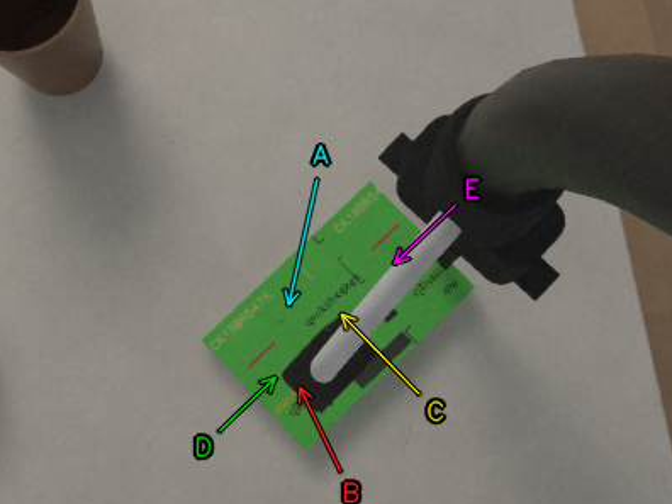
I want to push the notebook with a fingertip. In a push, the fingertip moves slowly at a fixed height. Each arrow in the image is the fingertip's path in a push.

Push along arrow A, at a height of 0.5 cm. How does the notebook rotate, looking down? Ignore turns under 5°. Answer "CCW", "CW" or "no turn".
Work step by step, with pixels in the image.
The push goes from (317, 179) to (288, 304).
In the image, it goes mostly down.
The center of mass is at (338, 314).
The push's line passes left of the center of mass.
Pushing down, left of the center of mass, turns it counterclockwise.
Answer: CCW
